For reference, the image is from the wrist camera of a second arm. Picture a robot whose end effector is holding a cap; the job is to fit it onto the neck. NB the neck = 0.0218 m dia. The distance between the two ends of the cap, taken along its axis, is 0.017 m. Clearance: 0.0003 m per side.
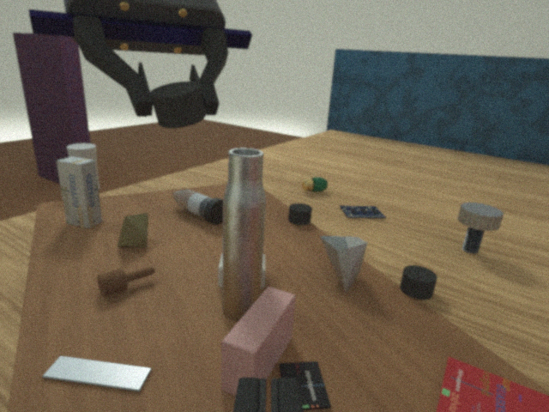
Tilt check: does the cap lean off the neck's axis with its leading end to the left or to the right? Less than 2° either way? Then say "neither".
right

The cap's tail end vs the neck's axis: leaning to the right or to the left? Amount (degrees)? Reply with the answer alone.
left, 10.9°

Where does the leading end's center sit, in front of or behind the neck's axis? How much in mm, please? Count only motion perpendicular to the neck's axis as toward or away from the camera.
Can't tell exactly from this view: somewhere between 20.0 mm in front and 9.0 mm in front. I'd look again from closer, or from another side.

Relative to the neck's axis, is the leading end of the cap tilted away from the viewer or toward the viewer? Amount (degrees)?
away, 11.2°

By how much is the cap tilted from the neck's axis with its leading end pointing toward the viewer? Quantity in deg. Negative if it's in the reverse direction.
-11.2

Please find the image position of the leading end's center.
(182, 118)

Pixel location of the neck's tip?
(246, 152)

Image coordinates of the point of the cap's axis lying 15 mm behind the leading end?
(175, 92)

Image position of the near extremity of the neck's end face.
(247, 156)

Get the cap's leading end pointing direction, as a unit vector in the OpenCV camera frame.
[0.10, 0.82, 0.56]

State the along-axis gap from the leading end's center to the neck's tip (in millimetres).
21.0 mm

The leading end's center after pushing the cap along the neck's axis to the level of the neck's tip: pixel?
(183, 155)

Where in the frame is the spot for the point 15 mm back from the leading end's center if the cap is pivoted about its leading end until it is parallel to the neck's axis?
(181, 90)
